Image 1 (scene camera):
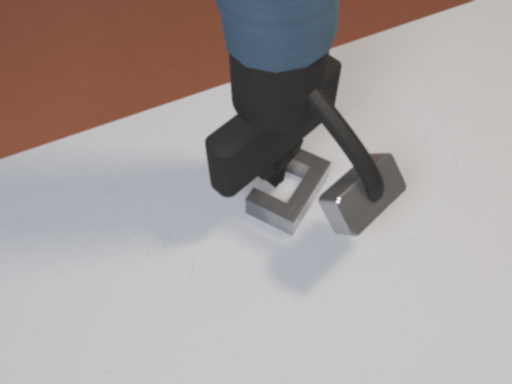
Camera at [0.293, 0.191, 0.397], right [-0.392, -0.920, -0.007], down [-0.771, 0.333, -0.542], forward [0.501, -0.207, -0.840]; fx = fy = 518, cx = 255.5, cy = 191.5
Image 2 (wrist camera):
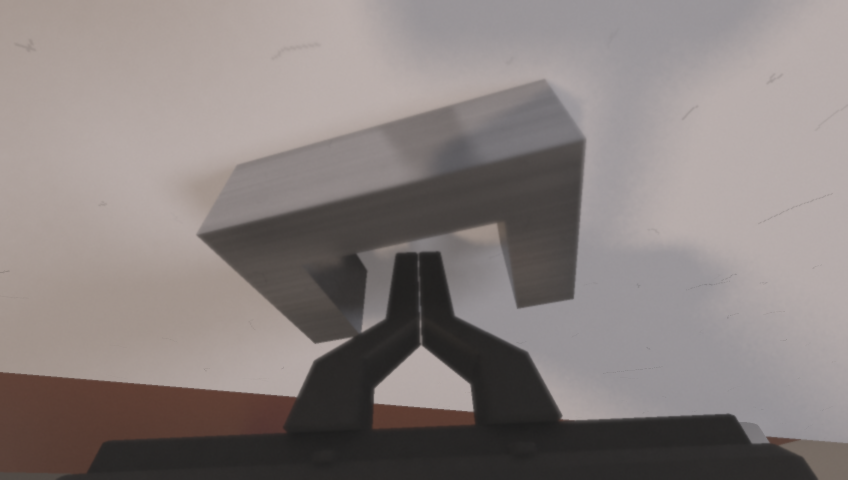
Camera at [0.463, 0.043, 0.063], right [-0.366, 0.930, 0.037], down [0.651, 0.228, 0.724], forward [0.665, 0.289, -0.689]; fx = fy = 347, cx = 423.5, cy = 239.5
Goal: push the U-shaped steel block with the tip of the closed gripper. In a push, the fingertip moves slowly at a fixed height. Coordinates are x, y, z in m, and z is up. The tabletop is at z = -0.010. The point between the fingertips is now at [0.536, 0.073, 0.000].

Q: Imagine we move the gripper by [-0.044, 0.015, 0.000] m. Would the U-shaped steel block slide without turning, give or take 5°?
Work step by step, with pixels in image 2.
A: The push goes from [418, 269] to [554, 166].
In image 2, it goes mostly right.
The center of mass is at [403, 219]. Projected to the push's height, it's at [403, 213].
The push's line passes below the center of mass.
Pushing right, below the center of mass, turns it counterclockwise.
Answer: No.

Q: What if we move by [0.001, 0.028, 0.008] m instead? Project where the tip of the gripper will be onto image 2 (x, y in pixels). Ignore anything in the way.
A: [506, 311]

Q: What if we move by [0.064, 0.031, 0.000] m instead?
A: [432, 370]

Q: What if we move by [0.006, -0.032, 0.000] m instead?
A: [302, 258]

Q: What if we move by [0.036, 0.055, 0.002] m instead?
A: [515, 354]
